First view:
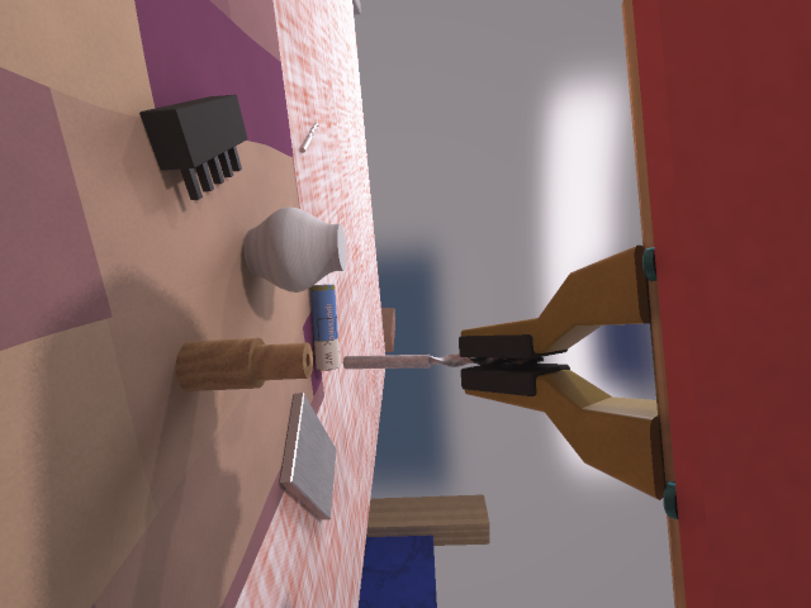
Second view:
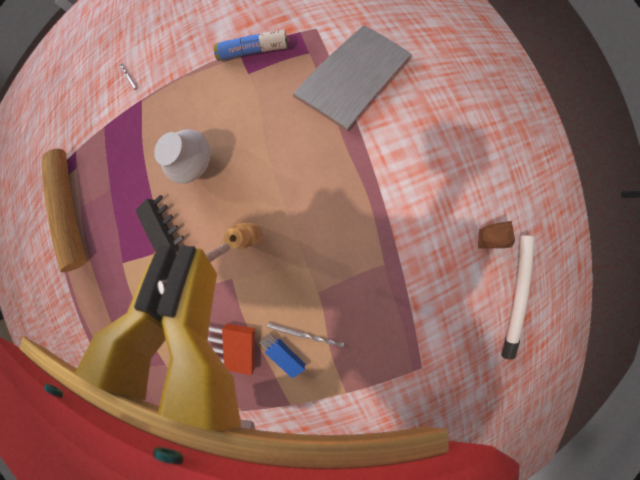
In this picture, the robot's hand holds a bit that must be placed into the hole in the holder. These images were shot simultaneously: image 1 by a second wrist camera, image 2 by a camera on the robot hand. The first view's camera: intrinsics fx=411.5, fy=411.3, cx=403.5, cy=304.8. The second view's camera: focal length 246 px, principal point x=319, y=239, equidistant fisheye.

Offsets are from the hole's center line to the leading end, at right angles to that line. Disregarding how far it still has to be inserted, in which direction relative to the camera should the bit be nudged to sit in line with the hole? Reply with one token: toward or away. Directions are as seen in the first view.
away
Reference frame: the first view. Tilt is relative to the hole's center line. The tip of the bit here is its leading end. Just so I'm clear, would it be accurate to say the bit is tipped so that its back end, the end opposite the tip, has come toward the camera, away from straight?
Yes
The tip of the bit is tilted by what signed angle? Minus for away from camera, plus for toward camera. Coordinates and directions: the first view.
-5°
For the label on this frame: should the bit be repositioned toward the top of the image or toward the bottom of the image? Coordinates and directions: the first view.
Top
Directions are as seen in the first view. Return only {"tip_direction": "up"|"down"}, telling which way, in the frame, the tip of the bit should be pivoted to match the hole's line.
{"tip_direction": "down"}
